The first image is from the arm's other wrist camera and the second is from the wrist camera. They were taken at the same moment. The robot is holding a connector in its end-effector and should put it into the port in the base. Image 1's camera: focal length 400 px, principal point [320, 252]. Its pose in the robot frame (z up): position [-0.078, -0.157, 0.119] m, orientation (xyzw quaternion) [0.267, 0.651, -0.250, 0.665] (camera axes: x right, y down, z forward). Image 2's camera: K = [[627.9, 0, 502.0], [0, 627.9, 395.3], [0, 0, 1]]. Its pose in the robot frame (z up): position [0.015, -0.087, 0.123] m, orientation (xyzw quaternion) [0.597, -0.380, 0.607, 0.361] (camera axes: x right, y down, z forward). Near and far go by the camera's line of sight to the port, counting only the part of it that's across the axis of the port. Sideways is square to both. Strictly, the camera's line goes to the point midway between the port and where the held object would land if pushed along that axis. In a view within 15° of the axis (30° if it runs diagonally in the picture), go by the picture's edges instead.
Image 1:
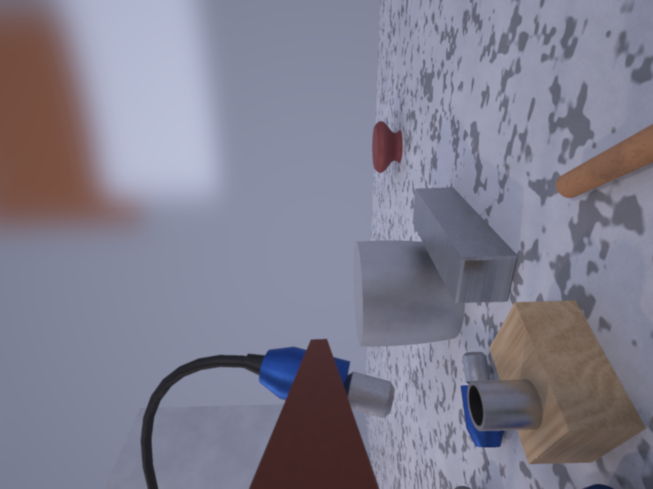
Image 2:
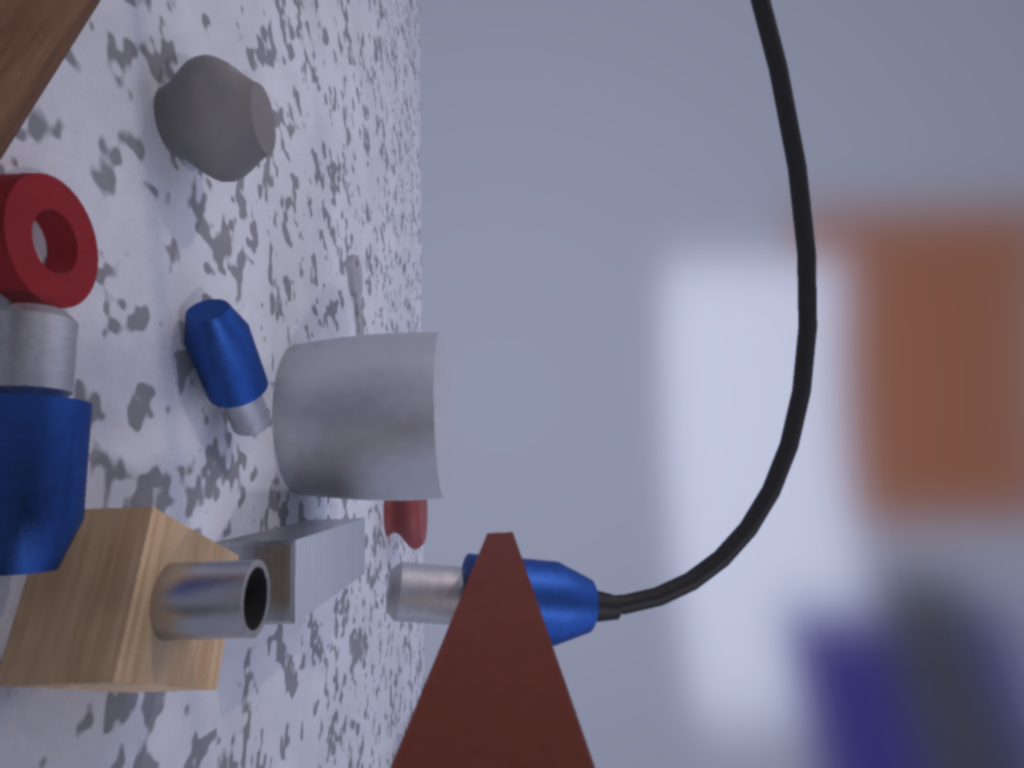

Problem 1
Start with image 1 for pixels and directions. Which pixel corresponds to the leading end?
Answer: [392, 400]
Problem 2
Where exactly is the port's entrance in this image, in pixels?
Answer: [475, 405]
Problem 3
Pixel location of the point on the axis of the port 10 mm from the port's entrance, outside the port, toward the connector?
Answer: [439, 406]
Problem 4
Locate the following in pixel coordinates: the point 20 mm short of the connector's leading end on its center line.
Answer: [324, 382]
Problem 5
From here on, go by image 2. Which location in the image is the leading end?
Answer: [388, 590]
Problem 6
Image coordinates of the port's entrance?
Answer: [255, 598]
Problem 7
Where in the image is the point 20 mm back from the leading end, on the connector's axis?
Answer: [496, 598]
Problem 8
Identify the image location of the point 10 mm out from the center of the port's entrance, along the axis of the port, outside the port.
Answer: [312, 596]
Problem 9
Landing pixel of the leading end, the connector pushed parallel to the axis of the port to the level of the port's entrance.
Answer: [261, 594]
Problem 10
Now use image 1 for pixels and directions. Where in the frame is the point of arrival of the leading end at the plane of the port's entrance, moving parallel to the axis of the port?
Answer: [472, 398]
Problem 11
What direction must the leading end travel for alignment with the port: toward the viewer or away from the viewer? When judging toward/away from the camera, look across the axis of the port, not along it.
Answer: toward
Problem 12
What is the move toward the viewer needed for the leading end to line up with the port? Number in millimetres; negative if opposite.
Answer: 1.8
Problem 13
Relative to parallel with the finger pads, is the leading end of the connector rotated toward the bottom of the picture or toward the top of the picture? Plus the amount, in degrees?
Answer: down, 13°
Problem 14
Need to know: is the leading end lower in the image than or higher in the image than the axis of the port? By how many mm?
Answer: higher, 1.7 mm
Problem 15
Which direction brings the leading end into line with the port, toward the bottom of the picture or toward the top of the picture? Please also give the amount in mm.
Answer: down, 1.7 mm
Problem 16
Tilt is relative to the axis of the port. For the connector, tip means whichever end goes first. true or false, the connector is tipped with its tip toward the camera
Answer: true
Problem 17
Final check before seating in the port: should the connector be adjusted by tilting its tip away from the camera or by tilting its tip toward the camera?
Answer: It should be adjusted by tilting its tip 3° away from the camera.
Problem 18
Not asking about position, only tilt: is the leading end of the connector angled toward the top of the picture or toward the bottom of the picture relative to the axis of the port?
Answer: down
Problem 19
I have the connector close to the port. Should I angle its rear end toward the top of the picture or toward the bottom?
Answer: Bottom
